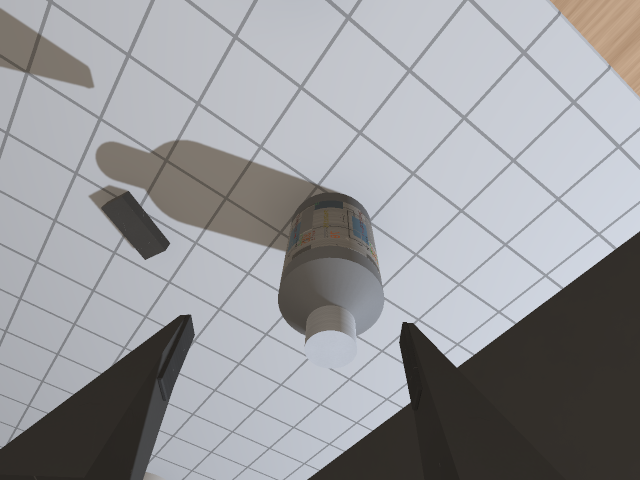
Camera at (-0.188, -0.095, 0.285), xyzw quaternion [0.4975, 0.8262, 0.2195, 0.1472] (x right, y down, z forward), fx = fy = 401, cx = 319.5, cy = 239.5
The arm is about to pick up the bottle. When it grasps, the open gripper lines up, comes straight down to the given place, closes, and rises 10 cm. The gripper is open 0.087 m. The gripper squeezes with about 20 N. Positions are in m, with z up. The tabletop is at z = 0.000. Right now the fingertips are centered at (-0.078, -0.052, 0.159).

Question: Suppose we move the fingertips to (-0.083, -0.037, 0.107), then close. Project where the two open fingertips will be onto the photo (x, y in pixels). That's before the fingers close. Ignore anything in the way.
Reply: (252, 261) and (415, 267)

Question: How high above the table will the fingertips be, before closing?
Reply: 0.107 m

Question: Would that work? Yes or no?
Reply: No
